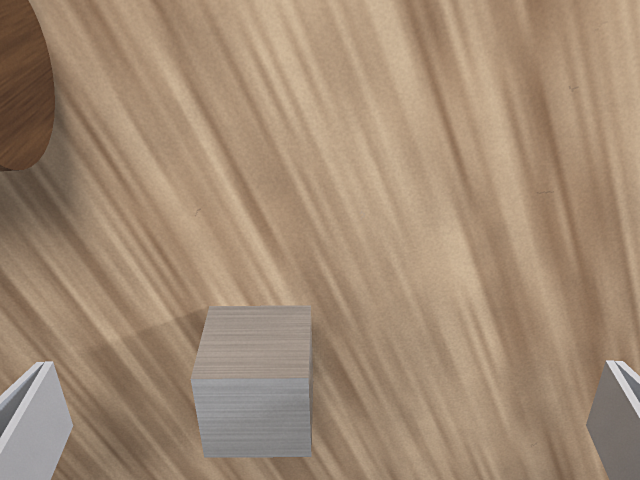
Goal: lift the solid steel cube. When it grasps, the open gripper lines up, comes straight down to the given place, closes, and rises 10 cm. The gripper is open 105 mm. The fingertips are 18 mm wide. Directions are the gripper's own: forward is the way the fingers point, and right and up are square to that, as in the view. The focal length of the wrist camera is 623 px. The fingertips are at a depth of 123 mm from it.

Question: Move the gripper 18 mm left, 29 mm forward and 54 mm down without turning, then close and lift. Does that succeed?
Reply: No.
